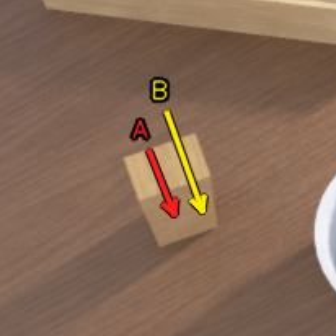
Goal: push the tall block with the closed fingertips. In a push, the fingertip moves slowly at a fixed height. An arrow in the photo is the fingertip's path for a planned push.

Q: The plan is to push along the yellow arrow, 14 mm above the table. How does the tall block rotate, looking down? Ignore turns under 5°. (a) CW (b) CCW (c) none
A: a
